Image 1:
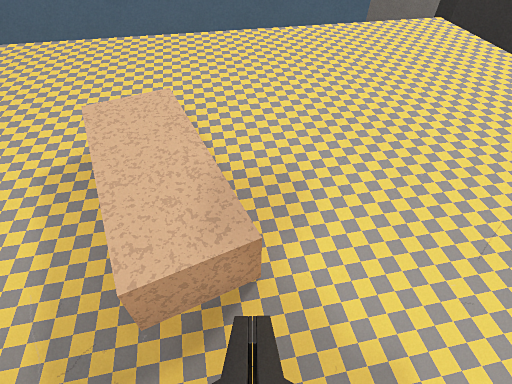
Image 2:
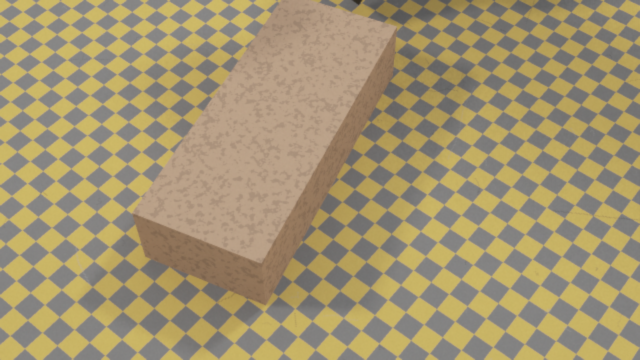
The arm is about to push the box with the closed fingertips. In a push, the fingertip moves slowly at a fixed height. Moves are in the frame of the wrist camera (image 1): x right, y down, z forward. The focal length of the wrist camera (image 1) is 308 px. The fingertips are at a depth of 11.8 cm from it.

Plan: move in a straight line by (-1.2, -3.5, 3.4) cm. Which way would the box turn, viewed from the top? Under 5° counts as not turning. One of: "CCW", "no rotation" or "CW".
CCW

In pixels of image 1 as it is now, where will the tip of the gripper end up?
(228, 232)

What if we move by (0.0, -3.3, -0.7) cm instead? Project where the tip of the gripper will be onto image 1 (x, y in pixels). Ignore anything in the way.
(252, 252)

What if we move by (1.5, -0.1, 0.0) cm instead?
(291, 334)
